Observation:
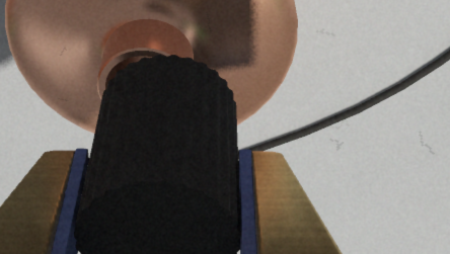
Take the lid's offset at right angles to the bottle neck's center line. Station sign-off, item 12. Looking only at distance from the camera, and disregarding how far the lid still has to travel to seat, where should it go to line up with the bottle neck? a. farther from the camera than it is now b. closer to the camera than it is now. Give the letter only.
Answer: a
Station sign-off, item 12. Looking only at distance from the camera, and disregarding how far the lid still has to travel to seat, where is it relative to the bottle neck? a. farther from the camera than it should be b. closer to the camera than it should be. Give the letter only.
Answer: b
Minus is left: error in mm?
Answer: 5 mm
